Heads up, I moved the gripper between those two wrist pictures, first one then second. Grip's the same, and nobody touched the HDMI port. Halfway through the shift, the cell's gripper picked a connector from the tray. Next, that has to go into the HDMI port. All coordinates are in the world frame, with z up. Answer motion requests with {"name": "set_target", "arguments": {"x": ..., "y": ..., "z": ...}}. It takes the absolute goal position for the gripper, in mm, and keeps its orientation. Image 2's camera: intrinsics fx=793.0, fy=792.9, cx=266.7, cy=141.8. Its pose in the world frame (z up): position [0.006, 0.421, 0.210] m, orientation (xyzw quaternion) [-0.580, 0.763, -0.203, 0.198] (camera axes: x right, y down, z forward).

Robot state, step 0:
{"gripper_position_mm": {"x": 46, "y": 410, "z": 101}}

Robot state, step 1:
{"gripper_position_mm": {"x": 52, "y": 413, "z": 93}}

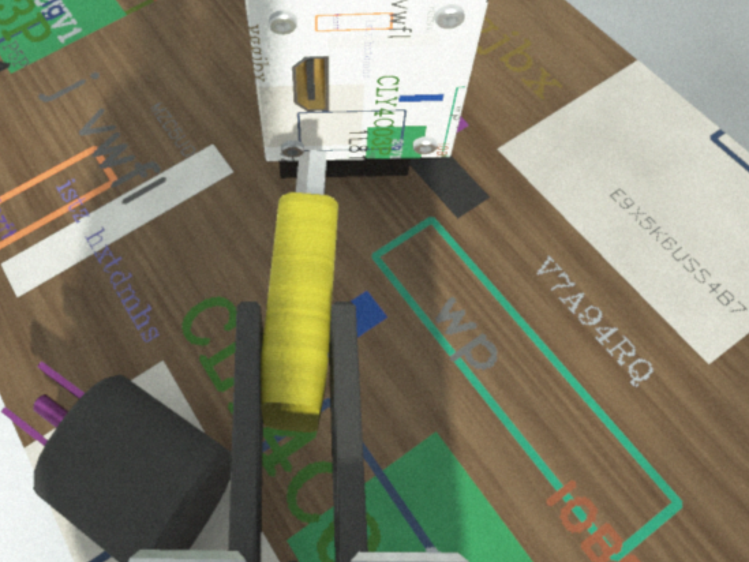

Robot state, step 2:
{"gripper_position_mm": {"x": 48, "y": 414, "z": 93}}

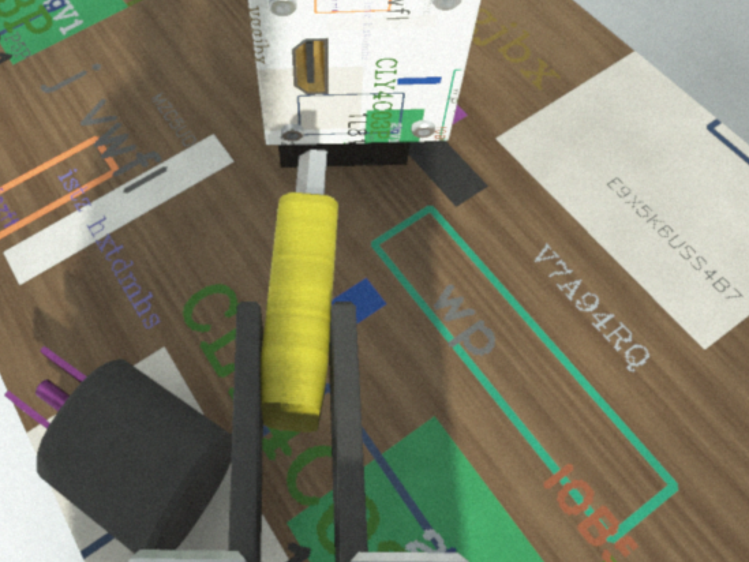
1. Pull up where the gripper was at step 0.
{"x": 46, "y": 410, "z": 101}
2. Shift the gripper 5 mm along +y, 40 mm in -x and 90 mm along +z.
{"name": "set_target", "arguments": {"x": 8, "y": 419, "z": 183}}
